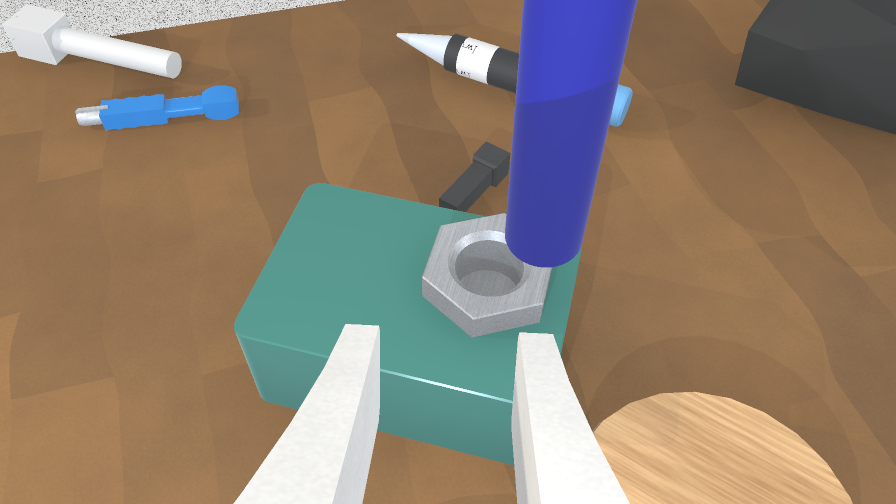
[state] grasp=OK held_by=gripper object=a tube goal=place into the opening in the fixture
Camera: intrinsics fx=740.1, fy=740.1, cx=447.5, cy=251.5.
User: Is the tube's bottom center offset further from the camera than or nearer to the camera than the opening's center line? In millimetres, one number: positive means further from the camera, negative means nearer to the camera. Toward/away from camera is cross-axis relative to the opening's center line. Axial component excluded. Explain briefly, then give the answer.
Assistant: Bottom at (543, 235), opening at (489, 262)
Gap along the axis ≈ 29.3 mm
Pushed straight in, it lands at (531, 305)
Its miss has a component of 36.8 px nearer to the camera
Scale that way ≈ 2.9 px/mm
Offset = 36.8 / 2.9 = 12.7 mm
Final answer: -12.7
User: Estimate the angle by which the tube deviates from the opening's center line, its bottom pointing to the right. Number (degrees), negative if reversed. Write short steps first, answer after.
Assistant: Bottom at (543, 235)
50 mm back along its center line: (568, 74)
If it were straight, that would be at (573, 63)
The difference has a component of 4.6 px to the left
At about 5.42 px/mm, that's 4.6 / 5.42 = 0.8 mm
Its rear end leans asin(0.8 / 50) = 1° that way, so its bottom points to the right
Final answer: +1
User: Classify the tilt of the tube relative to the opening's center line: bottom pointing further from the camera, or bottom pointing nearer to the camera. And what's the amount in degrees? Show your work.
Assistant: Bottom at (543, 235)
50 mm back along its center line: (568, 74)
If it were straight, that would be at (573, 63)
The difference has a component of 11.3 px nearer to the camera
At about 3.32 px/mm, that's 11.3 / 3.32 = 3.4 mm
Its rear end leans asin(3.4 / 50) = 4° that way, so its bottom points further from the camera
Final answer: 4° further
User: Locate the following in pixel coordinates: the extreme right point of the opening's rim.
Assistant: (524, 266)
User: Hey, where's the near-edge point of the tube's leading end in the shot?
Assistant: (540, 267)
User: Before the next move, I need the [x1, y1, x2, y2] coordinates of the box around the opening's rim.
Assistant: [455, 235, 524, 290]
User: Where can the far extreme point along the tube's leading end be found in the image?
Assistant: (546, 205)
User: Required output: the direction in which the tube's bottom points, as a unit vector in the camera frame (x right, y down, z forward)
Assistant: [0.02, 0.57, 0.82]
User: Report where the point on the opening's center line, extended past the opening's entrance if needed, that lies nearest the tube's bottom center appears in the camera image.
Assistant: (496, 190)
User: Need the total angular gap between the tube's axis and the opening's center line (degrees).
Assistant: 4
